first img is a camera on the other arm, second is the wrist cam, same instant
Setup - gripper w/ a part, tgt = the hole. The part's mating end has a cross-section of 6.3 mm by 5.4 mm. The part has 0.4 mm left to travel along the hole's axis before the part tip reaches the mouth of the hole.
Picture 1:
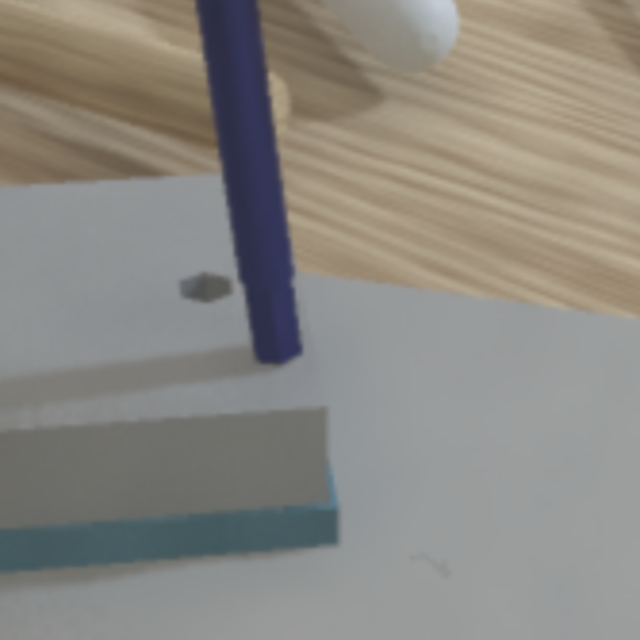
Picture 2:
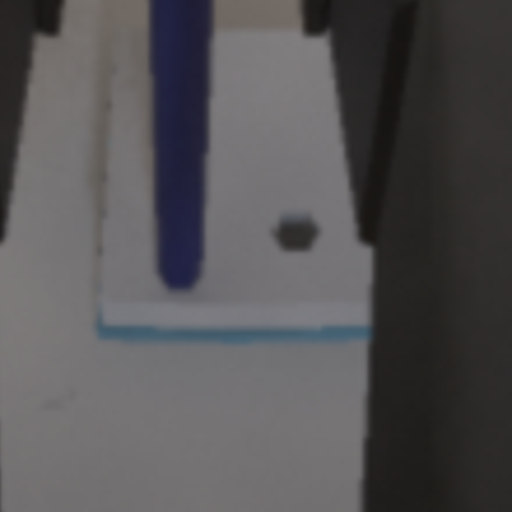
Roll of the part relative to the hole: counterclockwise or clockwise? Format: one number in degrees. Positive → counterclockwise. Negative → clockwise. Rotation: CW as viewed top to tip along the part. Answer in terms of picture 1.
+1

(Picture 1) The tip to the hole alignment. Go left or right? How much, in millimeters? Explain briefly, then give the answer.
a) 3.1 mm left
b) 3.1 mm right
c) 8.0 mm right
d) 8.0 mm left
Tip at [278, 353], hole at [205, 287]
Gap along the axis ≈ 0.4 mm
Pushed straight in, it lands at [278, 355]
Its miss has a component of 68.8 px right
Scale that way ≈ 8.64 px/mm
Offset = 68.8 / 8.64 = 8.0 mm
So: d

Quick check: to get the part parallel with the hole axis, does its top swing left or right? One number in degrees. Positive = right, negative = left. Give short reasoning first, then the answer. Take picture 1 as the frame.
Tip at [278, 353]
30 mm back along its center line: [242, 108]
If it were straight, that would be at [269, 106]
The difference has a component of 27.1 px left
At about 9.68 px/mm, that's 27.1 / 9.68 = 2.8 mm
Its top leans asin(2.8 / 30) = 5° that way, so its tip points right
So: +5

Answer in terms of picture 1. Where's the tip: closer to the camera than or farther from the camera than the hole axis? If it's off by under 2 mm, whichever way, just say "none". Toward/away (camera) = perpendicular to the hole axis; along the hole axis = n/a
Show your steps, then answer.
Picture 1: tip at [278, 353], hole at [205, 287]
Picture 2: tip at [179, 275], hole at [295, 231]
Let g be the gap along the axis, d the offset away from picture 1's camera, and s the offset to the right in picture 1
s ≈ 8.0 mm
In picture 1 it looks -7.6 mm out along the axis: 0.86 g + 0.51 d - 0.01 s = -7.6
In picture 2 it looks -13.9 mm across the axis (right is positive): 0.99 d + 0.17 s = -13.9
Solving: g = 0.4 mm, d = -15.4 mm
So: Closer

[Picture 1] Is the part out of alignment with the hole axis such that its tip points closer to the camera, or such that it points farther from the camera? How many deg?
0°

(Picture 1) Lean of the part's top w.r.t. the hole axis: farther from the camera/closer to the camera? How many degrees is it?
0°
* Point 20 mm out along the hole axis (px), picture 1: [196, 132]
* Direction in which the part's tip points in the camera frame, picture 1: [0.07, 0.75, 0.66]
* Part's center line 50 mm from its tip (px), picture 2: [180, 93]
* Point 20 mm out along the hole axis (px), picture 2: [307, 180]
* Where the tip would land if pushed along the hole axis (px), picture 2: [179, 275]

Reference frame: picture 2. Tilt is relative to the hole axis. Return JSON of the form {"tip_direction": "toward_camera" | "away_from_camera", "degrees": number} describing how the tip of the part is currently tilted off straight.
{"tip_direction": "toward_camera", "degrees": 5}

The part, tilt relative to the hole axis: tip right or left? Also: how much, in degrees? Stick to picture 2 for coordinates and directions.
Right, 1°

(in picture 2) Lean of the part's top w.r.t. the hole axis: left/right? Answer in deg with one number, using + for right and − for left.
-1

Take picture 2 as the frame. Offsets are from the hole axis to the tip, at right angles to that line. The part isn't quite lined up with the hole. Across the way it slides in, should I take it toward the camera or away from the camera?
away

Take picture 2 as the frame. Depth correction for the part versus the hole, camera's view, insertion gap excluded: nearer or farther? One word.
farther
